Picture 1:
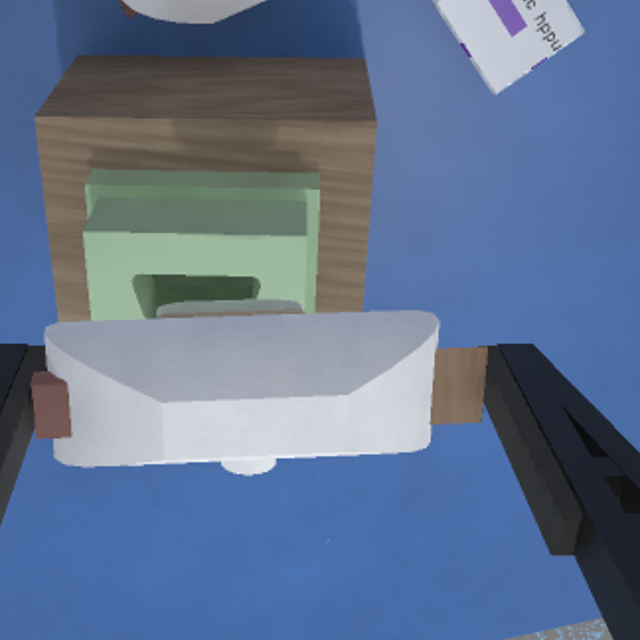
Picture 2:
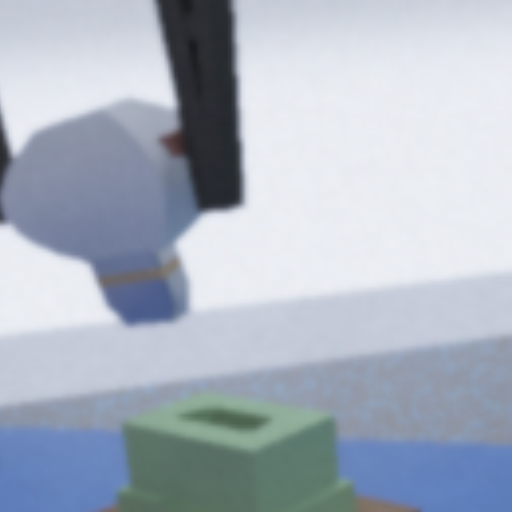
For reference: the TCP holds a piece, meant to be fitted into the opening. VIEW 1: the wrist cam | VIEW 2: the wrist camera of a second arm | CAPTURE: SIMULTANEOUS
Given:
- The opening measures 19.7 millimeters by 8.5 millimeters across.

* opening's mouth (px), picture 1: (196, 300)
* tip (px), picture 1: (226, 319)
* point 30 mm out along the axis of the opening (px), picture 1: (175, 410)
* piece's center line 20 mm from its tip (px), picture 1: (240, 373)
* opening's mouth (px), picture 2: (226, 418)
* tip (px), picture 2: (159, 318)
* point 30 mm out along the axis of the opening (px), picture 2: (209, 252)
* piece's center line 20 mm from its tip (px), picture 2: (116, 207)
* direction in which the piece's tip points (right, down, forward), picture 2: [0.32, 0.86, 0.39]
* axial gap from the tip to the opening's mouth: 20 mm
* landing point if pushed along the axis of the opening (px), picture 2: (173, 425)
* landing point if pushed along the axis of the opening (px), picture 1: (235, 255)

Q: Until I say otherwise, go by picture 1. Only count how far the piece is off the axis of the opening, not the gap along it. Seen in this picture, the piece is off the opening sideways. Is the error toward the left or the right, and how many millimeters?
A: Toward the right, 5 mm

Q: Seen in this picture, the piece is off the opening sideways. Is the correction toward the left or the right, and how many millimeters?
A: Toward the left, 5 mm

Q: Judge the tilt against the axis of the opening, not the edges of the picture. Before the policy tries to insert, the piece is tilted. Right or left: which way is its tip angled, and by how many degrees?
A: Left, 7 degrees

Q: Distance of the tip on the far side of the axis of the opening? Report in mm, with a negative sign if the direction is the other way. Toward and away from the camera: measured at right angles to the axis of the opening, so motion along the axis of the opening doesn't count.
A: -9

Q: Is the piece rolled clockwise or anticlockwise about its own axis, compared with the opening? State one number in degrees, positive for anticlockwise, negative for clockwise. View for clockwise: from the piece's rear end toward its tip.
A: 0

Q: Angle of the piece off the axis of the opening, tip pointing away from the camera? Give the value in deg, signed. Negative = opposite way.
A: 13

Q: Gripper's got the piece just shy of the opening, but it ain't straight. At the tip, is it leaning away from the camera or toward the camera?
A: Away
